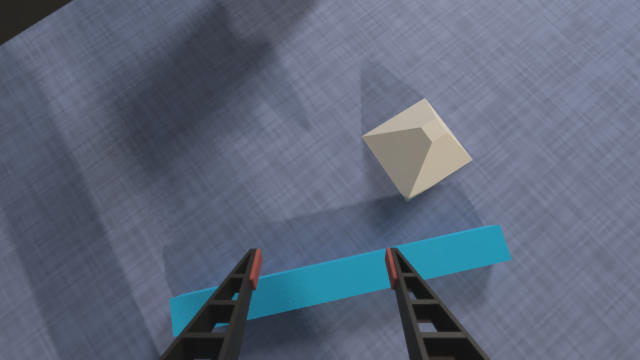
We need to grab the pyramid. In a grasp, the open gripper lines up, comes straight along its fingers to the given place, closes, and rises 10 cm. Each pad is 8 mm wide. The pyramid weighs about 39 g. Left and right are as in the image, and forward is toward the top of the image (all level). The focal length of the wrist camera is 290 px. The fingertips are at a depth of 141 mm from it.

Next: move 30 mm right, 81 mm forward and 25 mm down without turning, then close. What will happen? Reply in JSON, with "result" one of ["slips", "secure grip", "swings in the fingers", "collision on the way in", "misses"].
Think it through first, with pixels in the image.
Open fingertips: (322, 119) and (419, 117)
Their height above the table: 26 mm
Way in: a finger hits the pyramid at (431, 133).
Answer: {"result": "collision on the way in"}

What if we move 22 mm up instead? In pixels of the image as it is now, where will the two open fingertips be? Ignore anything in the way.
(250, 256) and (395, 255)

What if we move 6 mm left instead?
(249, 254) and (372, 253)

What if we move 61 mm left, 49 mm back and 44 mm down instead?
(175, 334) and (273, 334)

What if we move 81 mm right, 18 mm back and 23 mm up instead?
(453, 305) and (608, 305)

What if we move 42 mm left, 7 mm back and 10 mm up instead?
(163, 271) and (296, 271)
